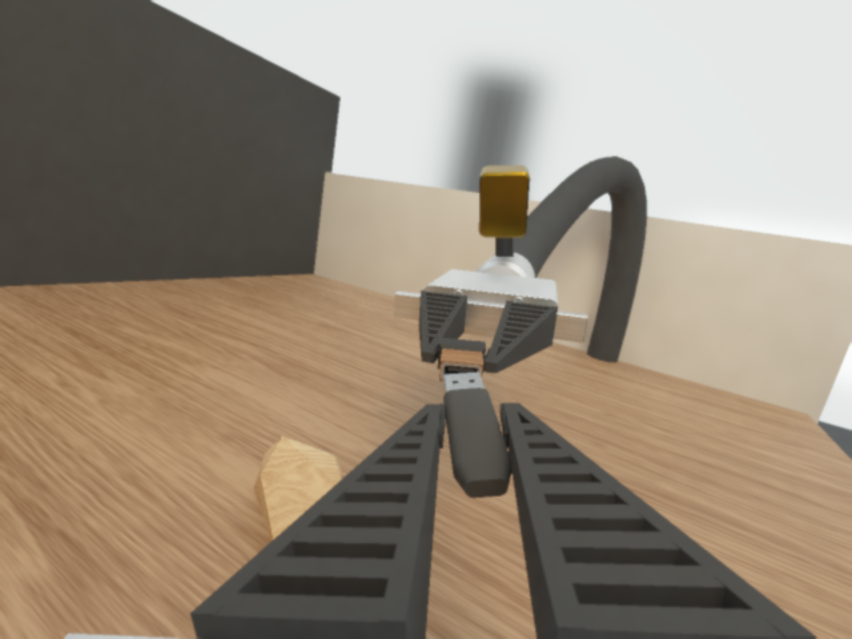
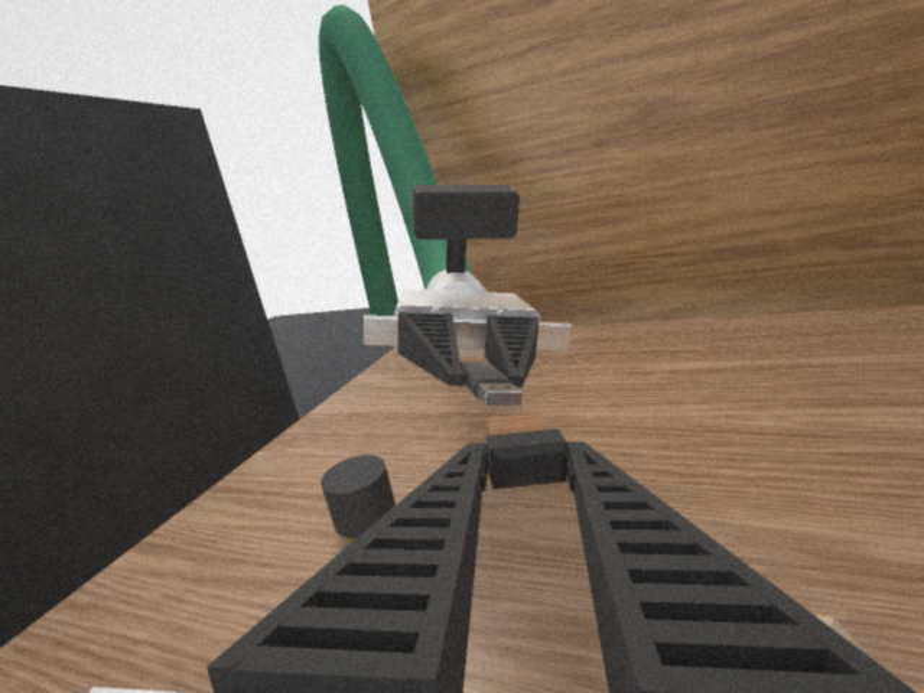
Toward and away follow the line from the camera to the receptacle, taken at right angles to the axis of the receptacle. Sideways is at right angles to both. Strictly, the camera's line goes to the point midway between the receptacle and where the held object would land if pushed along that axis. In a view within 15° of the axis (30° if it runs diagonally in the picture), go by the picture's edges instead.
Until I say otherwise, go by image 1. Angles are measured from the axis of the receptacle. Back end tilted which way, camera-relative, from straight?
Away from the camera.

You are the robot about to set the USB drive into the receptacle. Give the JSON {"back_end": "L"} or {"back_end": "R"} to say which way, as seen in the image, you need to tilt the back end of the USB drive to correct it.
{"back_end": "L"}

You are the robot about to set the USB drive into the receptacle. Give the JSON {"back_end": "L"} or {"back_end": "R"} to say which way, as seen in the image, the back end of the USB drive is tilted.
{"back_end": "R"}

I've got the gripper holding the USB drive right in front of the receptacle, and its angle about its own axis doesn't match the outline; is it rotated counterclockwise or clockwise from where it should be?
It's rotated 7.0° counterclockwise from where it should be.

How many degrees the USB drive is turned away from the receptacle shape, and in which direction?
7.0° counterclockwise

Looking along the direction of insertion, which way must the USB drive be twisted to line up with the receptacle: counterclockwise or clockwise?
clockwise

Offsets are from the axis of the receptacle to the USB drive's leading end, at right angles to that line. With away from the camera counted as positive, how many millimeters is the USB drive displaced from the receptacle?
-4 mm
